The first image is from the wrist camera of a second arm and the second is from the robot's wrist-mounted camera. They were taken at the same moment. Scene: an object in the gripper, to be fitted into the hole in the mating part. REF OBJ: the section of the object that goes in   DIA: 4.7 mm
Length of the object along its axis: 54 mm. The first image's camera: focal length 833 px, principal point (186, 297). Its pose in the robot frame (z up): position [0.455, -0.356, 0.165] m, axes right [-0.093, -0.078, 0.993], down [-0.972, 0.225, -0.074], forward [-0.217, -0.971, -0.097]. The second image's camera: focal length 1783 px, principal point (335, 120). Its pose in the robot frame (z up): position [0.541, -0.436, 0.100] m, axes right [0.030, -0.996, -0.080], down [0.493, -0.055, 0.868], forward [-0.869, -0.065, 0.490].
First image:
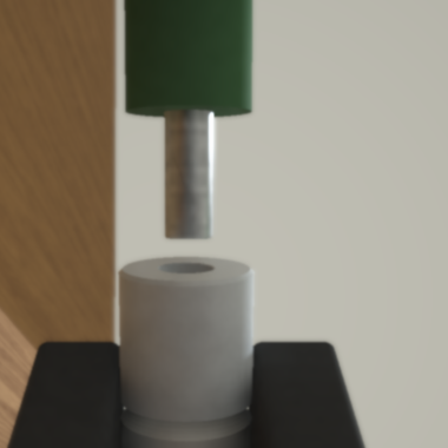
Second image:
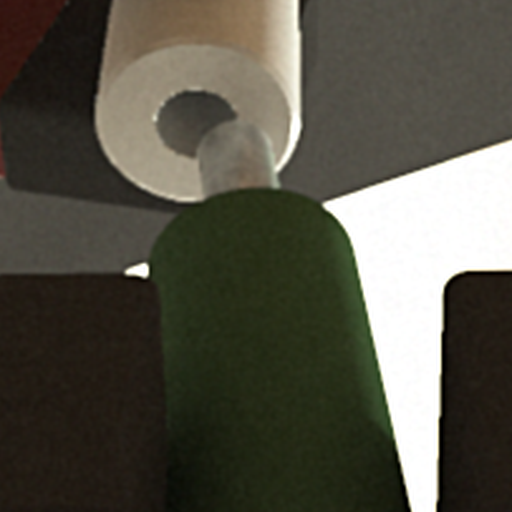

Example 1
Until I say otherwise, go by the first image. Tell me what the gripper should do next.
Tilt the object's back end 6.1 degrees toward the camera, pivoting on its tip. Shift the object 2.5 mm toward the camera. Then guide it straight in.
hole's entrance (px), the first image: (186, 267)
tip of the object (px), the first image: (188, 238)
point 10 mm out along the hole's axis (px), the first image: (186, 163)
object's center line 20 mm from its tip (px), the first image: (188, 30)
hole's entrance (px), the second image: (197, 124)
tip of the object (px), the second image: (234, 149)
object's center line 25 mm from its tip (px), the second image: (274, 425)
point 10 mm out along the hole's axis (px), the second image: (190, 219)
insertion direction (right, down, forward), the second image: [-0.02, -0.57, 0.82]
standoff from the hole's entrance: 2.5 mm
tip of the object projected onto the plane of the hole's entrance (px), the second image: (235, 127)
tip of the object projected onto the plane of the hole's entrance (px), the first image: (188, 263)
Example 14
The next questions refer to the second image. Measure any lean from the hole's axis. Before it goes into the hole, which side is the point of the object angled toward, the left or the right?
It's angled toward the left.
